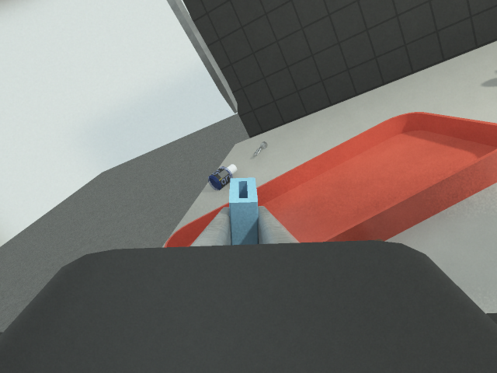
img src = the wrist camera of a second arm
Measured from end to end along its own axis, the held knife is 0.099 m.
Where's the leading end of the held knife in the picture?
(235, 108)

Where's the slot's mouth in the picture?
(243, 189)

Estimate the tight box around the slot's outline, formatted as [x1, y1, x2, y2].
[238, 181, 247, 198]

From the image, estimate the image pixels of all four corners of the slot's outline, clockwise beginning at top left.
(238, 181), (246, 181), (247, 198), (238, 198)

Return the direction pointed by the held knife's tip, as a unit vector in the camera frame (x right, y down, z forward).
[0.48, 0.76, 0.43]

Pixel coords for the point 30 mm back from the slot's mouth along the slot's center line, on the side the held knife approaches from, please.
(240, 107)

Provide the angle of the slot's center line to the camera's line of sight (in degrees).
66°

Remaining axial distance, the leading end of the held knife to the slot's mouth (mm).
29 mm

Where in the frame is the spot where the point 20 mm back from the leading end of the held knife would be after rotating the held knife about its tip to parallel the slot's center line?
(233, 44)

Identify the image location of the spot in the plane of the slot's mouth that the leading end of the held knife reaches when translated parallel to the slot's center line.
(238, 187)

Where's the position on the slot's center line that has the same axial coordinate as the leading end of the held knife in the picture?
(240, 108)

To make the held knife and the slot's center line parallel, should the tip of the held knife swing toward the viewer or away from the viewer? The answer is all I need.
toward

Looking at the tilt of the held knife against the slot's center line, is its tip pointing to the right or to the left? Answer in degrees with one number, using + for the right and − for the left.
+27

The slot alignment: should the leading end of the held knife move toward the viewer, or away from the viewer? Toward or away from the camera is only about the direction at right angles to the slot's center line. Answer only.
toward
